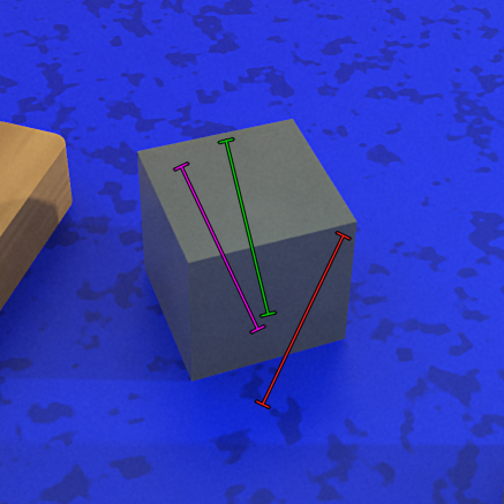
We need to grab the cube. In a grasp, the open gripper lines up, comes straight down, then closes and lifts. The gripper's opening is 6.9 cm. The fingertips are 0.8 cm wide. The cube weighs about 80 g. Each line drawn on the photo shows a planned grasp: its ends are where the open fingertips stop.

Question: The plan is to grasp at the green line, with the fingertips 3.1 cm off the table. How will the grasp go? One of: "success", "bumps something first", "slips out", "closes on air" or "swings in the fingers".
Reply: success
